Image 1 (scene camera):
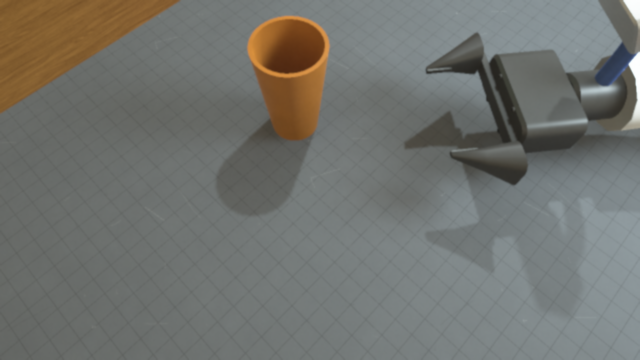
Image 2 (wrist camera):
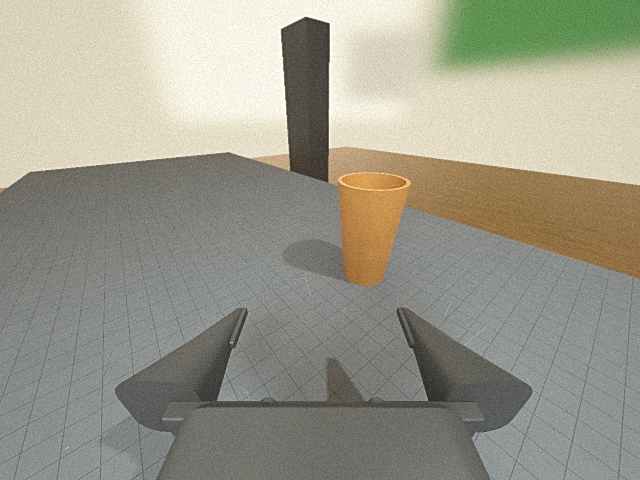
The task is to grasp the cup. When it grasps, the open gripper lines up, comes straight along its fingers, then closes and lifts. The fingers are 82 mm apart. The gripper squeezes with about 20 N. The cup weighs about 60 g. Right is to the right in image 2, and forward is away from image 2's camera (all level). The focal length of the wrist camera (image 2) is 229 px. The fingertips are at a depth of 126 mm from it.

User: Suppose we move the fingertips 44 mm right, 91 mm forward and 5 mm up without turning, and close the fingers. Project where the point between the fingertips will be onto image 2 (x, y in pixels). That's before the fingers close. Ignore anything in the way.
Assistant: [370, 228]

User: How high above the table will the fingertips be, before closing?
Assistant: 71 mm

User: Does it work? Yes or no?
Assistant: No

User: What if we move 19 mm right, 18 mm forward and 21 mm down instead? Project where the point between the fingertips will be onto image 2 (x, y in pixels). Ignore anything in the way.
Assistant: [350, 312]

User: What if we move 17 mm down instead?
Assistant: [322, 330]

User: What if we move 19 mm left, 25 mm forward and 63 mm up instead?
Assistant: [284, 183]

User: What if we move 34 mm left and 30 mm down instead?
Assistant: [266, 345]
